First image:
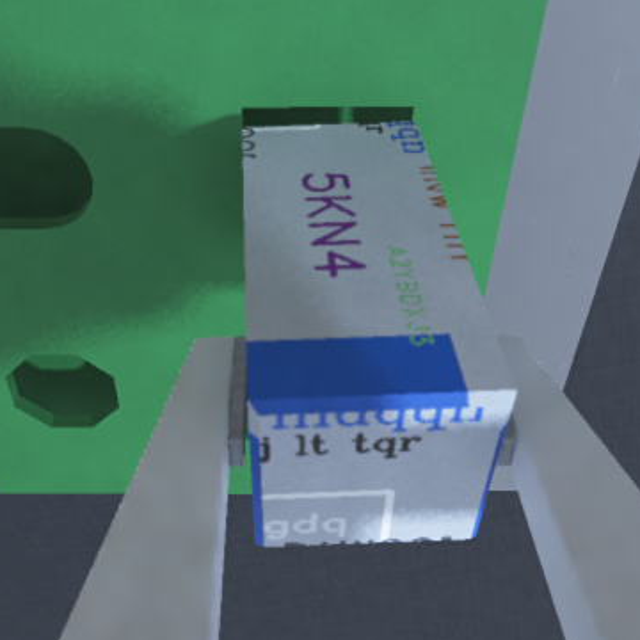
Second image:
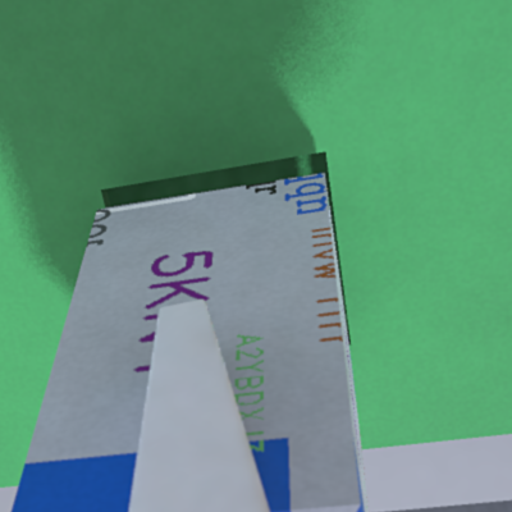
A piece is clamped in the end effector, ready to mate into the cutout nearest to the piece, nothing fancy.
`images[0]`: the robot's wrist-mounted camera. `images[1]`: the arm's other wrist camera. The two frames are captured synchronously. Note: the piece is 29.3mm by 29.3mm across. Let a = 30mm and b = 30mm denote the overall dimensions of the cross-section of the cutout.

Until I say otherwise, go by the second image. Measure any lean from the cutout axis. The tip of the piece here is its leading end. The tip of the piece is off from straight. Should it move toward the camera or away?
away
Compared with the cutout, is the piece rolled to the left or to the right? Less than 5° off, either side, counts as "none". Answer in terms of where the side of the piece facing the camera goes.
none
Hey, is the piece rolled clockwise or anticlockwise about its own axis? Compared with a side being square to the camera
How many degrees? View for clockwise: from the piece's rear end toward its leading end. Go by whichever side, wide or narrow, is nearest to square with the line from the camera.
13° anticlockwise
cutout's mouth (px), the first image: [324, 179]
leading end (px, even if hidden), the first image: [325, 191]
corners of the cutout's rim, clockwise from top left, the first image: [241, 107], [414, 106], [398, 242], [246, 243]
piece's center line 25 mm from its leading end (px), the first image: [341, 283]
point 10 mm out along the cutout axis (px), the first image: [327, 210]
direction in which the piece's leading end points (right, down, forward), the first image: [-0.03, -0.61, 0.79]
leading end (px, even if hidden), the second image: [228, 283]
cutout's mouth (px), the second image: [229, 269]
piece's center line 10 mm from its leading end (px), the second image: [225, 324]
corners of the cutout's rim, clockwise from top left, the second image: [100, 189], [325, 151], [351, 344], [146, 370]
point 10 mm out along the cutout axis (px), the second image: [228, 306]
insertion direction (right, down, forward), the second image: [0.12, -0.52, 0.85]
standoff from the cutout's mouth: 3.8 mm
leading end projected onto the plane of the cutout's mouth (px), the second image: [228, 269]
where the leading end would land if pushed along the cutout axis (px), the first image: [324, 179]
